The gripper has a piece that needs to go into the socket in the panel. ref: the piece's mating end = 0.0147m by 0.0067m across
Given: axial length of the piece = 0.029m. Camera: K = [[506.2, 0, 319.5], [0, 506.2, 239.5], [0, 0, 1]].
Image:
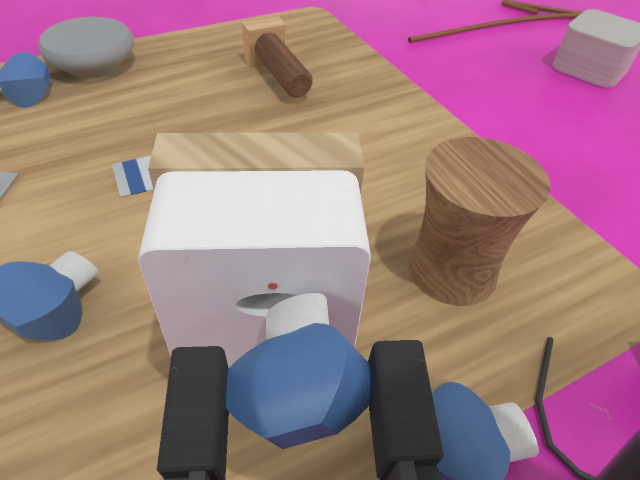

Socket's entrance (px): (273, 305)
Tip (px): (295, 305)
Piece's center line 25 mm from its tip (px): (300, 416)
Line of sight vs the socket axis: 54 deg
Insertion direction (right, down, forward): [-0.06, -0.73, 0.68]
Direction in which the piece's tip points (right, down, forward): [-0.07, -0.73, 0.68]
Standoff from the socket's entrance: 1.2 mm
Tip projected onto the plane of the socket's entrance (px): (295, 301)
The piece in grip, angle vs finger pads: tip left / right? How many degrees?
0 deg
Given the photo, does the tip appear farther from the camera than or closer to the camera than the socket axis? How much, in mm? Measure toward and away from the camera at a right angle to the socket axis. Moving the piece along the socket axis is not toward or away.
Closer, 1.3 mm
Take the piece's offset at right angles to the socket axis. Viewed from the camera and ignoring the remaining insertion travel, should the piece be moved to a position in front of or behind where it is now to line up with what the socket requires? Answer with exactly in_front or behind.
behind
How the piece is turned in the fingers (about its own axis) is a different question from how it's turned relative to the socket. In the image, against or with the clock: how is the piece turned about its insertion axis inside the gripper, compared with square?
against the clock
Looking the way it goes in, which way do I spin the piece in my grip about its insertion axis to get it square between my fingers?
Clockwise
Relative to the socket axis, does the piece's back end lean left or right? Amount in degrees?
0 deg
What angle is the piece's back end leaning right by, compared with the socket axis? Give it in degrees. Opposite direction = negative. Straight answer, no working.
0
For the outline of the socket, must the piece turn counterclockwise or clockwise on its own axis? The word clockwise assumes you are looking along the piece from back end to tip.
Clockwise
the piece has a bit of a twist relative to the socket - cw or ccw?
ccw
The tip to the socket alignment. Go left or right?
Left
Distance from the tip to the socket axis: 5.0 mm
